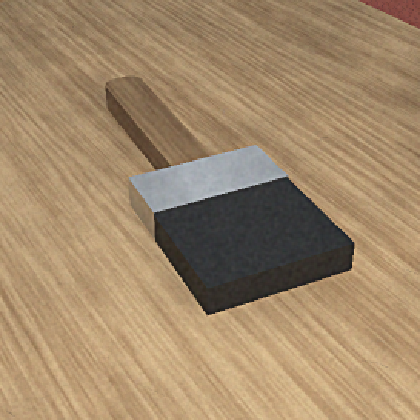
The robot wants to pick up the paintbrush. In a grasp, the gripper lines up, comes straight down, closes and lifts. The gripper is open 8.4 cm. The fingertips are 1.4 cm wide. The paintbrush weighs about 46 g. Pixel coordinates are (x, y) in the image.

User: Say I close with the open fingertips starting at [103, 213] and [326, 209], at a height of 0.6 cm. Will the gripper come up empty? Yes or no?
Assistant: No
